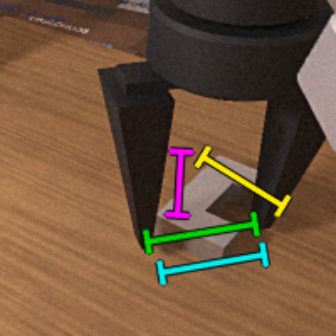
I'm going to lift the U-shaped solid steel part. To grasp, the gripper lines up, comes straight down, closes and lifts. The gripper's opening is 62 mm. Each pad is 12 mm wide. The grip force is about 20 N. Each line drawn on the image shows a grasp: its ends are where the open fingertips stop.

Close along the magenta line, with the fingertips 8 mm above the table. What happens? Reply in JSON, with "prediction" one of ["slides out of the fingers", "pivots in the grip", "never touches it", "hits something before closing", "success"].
{"prediction": "hits something before closing"}
